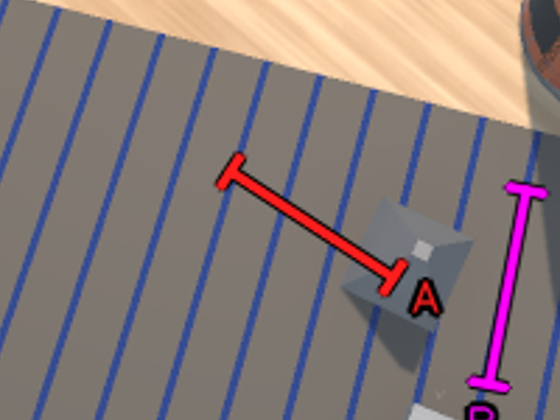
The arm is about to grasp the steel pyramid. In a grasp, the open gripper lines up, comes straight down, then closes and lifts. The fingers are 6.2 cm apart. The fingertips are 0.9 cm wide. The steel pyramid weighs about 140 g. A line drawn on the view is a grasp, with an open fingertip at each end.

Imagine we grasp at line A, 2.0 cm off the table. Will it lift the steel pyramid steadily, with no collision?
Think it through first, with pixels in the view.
Open fingertips: (230, 171) and (393, 277)
Way in: a finger hits the steel pyramid at (405, 262).
Answer: No.
